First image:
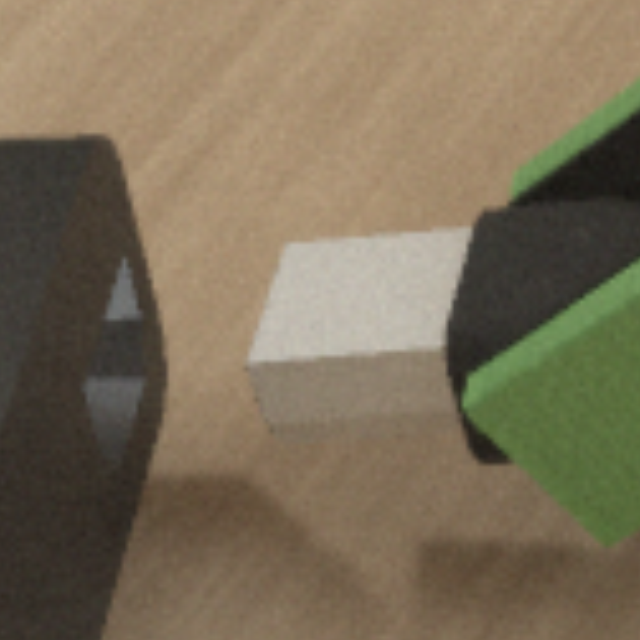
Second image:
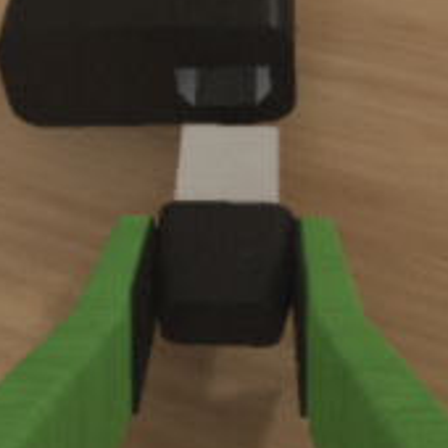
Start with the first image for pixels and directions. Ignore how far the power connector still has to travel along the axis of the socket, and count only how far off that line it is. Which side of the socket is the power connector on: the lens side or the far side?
the far side

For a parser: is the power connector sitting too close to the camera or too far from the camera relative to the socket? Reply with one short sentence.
It is too far from the camera.

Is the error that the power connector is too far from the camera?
Yes

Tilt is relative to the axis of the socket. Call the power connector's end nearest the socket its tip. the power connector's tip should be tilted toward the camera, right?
yes

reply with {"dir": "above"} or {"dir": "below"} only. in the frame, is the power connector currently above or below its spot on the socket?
{"dir": "above"}

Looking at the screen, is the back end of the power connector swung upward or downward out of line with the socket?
upward

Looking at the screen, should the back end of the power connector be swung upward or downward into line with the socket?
downward
